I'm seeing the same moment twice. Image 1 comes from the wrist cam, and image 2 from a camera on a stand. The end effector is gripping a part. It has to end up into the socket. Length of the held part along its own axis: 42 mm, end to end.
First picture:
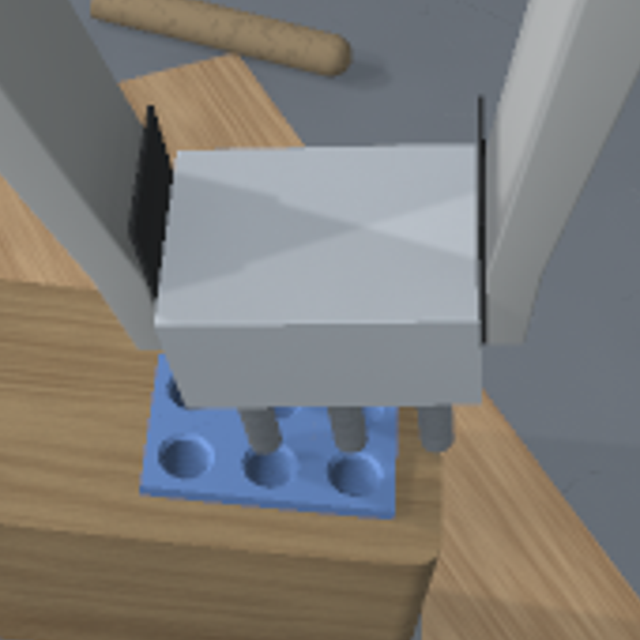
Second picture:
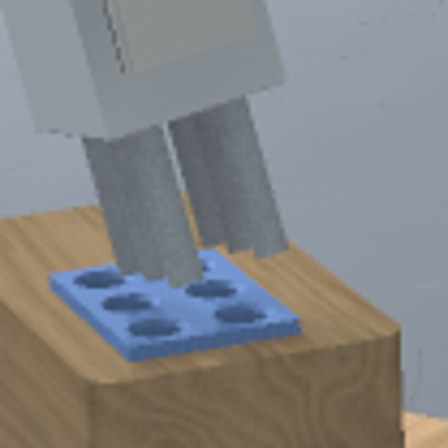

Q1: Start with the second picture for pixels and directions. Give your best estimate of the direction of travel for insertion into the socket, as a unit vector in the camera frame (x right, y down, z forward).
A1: [0.02, 0.99, 0.14]
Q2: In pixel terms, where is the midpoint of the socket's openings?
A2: (172, 296)
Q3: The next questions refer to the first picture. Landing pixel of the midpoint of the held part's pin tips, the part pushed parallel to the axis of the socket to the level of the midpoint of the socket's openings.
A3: (346, 431)
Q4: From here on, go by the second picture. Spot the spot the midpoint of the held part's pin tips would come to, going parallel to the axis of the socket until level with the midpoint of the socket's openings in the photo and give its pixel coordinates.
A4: (205, 316)
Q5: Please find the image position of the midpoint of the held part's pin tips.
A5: (203, 262)
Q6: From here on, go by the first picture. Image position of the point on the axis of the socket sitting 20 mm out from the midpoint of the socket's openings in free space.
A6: (285, 341)
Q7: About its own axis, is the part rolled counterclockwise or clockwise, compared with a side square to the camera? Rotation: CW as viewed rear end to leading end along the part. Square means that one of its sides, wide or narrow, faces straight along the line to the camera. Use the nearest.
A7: clockwise
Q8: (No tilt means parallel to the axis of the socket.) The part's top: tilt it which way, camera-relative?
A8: Away from the camera.
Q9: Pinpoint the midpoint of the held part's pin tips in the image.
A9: (352, 400)
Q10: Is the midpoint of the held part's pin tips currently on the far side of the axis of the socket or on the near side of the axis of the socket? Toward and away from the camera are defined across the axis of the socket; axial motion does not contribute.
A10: far side
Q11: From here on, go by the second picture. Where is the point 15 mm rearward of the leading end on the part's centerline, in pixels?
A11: (173, 154)
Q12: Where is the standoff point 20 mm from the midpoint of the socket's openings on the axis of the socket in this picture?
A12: (166, 153)
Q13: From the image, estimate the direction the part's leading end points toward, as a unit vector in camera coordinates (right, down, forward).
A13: [0.27, 0.96, 0.02]
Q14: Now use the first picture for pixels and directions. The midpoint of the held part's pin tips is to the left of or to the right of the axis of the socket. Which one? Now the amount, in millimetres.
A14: 10.4 mm right
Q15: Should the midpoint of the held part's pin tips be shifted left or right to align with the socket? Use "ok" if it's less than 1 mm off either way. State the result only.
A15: left
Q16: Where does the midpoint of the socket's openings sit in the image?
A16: (273, 430)
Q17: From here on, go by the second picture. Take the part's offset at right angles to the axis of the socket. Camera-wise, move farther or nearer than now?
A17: Farther
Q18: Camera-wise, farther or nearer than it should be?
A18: Nearer
